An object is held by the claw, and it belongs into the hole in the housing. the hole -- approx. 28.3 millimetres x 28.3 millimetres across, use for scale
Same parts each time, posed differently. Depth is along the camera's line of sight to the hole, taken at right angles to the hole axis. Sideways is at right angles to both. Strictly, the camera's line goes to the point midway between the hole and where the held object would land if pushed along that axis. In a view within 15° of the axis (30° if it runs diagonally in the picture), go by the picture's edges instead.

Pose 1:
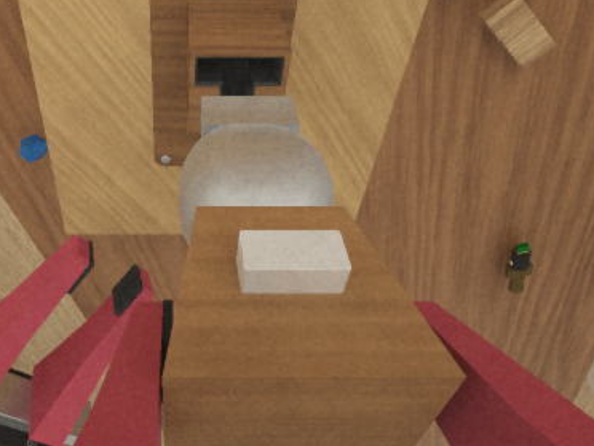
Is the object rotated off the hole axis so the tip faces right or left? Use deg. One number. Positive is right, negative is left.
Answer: 0

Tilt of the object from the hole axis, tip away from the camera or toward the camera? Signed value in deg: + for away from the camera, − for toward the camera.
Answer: 0

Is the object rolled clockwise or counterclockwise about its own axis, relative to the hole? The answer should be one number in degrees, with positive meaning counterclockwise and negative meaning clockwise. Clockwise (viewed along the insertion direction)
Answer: 0

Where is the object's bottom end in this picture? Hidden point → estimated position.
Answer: (242, 130)

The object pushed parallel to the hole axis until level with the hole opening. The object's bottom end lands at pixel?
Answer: (236, 95)

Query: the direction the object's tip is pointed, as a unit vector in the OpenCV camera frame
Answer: [0.00, -0.67, 0.74]

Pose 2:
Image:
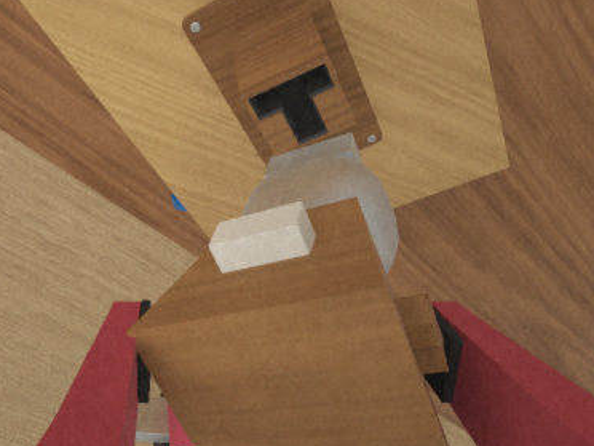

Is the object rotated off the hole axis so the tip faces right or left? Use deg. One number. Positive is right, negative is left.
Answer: 11

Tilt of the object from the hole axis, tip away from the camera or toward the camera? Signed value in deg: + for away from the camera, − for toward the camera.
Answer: 20

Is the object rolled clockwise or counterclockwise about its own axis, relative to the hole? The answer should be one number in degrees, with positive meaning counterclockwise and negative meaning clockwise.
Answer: -1

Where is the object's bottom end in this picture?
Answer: (324, 179)

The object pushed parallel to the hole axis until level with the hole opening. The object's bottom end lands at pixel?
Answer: (306, 121)

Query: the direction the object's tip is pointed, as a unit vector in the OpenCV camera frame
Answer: [0.30, -0.45, 0.84]

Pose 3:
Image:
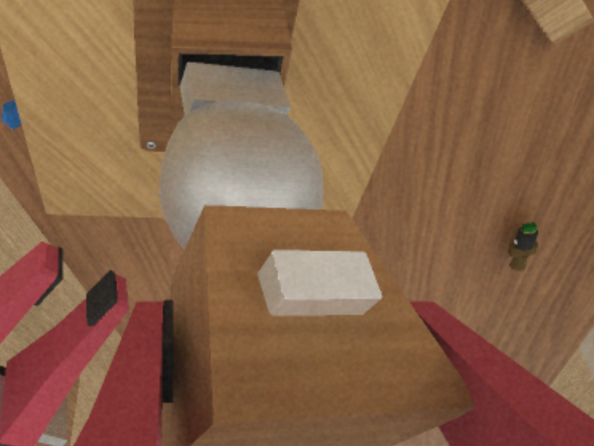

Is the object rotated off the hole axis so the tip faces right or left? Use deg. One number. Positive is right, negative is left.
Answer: -7

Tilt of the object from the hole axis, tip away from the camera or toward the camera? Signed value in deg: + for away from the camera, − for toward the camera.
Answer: -5

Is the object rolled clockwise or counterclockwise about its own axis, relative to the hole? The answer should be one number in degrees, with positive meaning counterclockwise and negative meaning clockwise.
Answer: -11

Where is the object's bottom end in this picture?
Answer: (219, 100)

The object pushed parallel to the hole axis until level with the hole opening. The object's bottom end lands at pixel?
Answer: (219, 96)

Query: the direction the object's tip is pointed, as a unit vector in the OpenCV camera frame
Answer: [-0.11, -0.79, 0.60]

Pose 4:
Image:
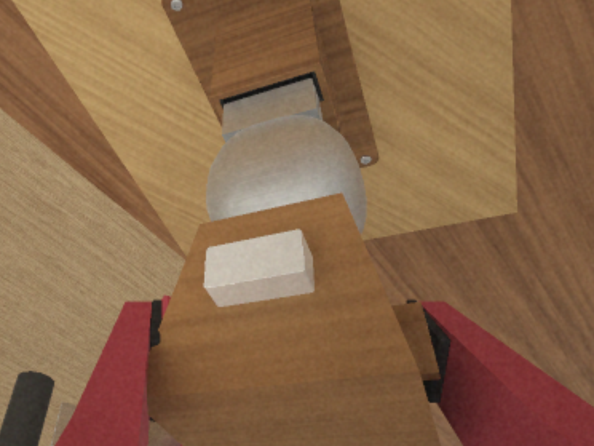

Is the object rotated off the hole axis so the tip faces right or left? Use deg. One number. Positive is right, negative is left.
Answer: 0

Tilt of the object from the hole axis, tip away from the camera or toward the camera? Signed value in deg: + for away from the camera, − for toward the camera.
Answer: 0

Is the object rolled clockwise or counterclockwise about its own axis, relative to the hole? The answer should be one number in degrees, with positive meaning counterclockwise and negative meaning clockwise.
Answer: 0

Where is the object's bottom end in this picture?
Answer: (279, 123)

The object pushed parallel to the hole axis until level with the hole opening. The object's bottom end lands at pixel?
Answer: (279, 122)

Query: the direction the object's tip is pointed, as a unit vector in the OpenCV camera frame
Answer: [0.10, -0.70, 0.71]

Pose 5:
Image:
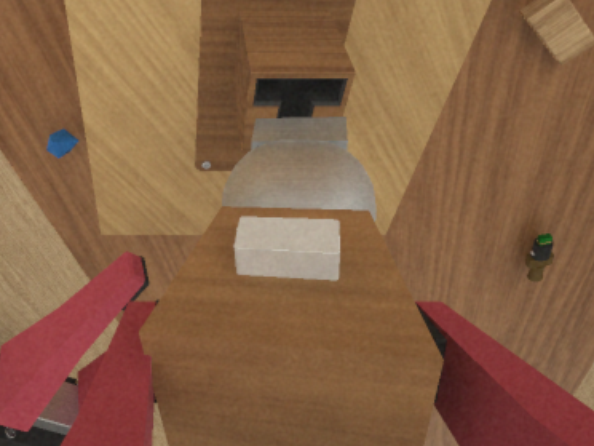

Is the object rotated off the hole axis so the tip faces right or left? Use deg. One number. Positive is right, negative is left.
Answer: 9

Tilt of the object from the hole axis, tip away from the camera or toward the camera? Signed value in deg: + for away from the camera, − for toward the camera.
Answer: 13

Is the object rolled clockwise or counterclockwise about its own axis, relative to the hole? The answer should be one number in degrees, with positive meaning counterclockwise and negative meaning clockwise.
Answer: 9

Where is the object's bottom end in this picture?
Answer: (300, 152)

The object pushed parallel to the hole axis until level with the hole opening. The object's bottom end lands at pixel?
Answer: (292, 121)

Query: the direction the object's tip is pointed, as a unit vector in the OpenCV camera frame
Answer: [0.22, -0.57, 0.79]

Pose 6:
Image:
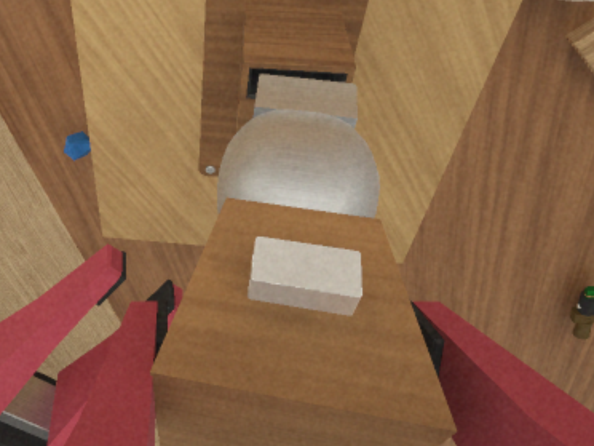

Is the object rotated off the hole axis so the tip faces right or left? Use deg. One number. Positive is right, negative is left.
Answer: 6

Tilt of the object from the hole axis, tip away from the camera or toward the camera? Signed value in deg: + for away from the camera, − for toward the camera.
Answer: -6

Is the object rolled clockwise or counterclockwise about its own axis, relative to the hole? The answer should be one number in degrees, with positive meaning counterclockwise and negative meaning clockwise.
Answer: 0

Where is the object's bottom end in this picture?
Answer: (299, 112)

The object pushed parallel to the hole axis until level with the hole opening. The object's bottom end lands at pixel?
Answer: (298, 98)

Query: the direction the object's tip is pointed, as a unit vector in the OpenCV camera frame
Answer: [0.20, -0.74, 0.64]

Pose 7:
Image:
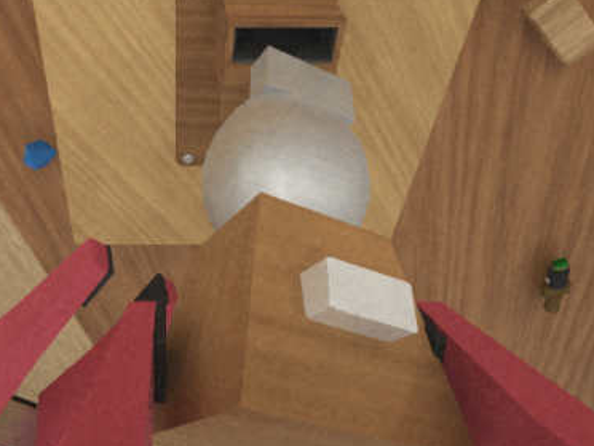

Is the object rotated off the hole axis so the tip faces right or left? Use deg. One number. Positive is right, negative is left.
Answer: 12

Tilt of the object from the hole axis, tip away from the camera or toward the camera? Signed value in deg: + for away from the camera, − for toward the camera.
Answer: -12

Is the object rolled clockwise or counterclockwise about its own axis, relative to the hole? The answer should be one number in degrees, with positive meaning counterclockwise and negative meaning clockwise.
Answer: -25

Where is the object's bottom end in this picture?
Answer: (282, 92)

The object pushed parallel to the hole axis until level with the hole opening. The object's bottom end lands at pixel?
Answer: (279, 81)

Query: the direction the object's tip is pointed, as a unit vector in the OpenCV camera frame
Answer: [0.11, -0.82, 0.57]

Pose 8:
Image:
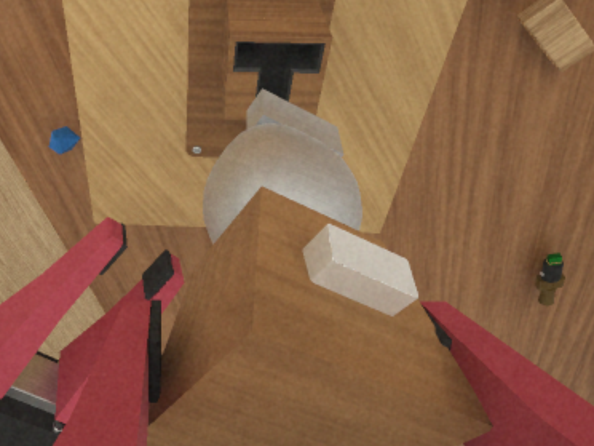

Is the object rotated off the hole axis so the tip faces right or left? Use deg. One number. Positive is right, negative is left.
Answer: 3

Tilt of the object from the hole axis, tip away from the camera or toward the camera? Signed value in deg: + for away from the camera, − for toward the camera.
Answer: 2

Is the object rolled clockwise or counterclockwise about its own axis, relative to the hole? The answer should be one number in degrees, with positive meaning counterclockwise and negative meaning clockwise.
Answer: -26

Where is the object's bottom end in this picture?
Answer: (275, 137)

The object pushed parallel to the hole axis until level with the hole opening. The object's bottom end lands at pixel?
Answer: (268, 96)

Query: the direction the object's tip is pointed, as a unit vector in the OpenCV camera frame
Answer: [0.11, -0.64, 0.76]
